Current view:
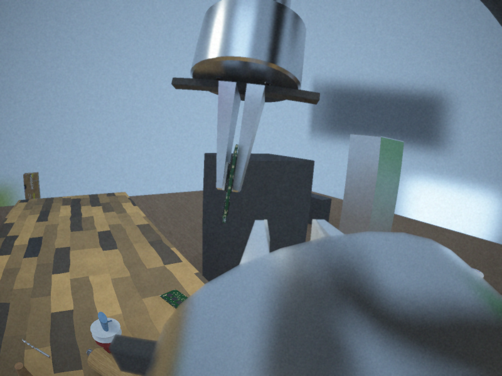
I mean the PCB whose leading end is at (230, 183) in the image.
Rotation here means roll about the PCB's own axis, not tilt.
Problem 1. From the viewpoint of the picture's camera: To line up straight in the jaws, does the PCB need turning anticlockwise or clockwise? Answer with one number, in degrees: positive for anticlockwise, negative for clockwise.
1

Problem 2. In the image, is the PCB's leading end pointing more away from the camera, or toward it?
Toward

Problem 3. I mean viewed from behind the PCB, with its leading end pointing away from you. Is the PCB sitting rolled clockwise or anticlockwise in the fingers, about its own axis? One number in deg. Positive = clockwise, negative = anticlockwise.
-1

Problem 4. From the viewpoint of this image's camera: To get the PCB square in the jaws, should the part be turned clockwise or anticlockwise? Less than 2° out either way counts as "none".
none
